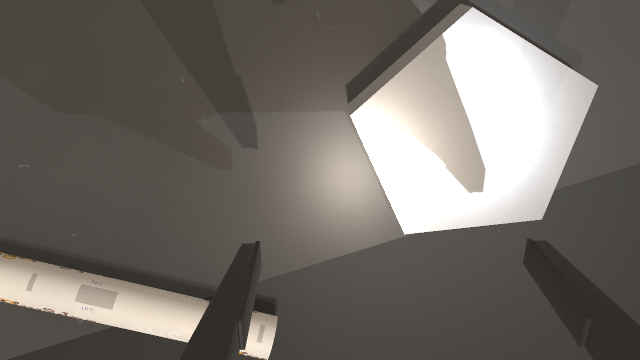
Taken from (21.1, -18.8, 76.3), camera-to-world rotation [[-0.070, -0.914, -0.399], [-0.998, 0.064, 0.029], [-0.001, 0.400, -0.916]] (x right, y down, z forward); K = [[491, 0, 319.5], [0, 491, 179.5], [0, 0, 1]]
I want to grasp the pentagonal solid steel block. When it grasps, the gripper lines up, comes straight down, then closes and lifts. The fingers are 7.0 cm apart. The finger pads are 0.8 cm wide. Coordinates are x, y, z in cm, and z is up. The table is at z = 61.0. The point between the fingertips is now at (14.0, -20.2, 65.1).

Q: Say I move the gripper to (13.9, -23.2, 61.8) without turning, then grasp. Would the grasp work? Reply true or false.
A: true

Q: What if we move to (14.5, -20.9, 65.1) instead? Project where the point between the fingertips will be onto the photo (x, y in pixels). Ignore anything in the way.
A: (417, 233)
